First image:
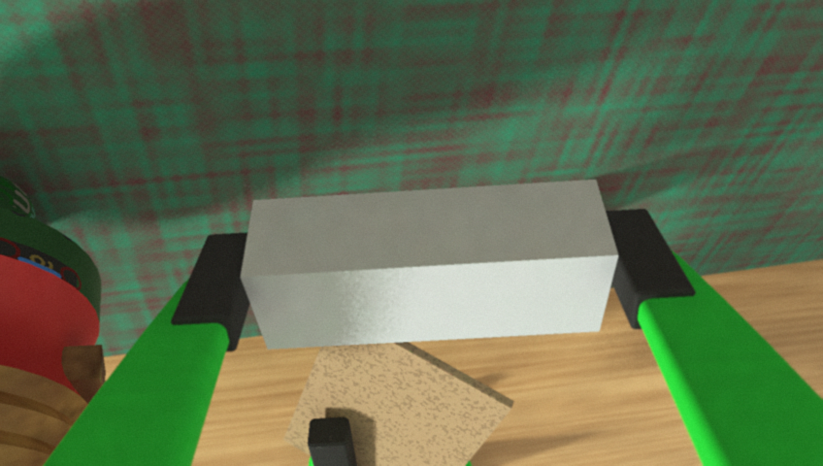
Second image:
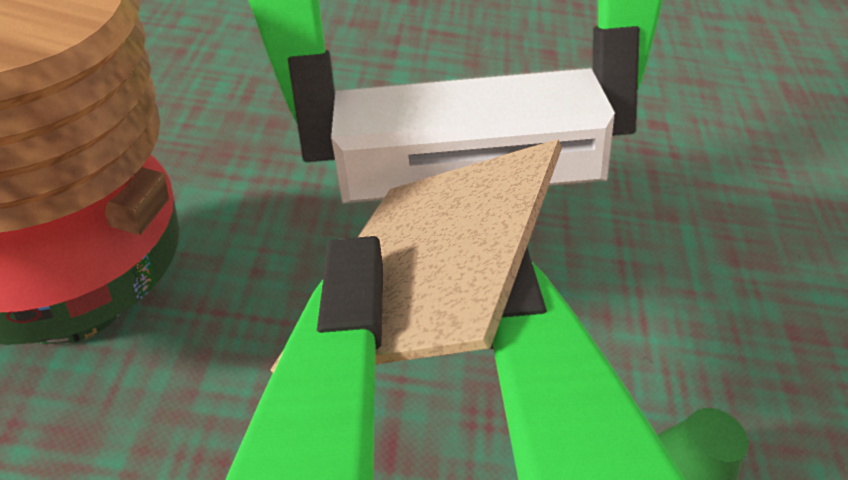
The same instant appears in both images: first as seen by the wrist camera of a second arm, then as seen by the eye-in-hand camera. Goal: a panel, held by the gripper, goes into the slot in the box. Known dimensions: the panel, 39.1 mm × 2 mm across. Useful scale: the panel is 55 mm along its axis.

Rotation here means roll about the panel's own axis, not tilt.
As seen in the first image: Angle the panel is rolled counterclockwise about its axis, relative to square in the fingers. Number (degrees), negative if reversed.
-24
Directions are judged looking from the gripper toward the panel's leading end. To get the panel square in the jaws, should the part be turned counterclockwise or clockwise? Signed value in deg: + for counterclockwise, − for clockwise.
-24
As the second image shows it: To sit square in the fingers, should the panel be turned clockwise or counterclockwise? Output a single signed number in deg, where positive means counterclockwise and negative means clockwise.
-24
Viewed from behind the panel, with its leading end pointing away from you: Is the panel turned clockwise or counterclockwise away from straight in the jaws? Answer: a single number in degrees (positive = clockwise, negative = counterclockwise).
-24
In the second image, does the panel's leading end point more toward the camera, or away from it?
away
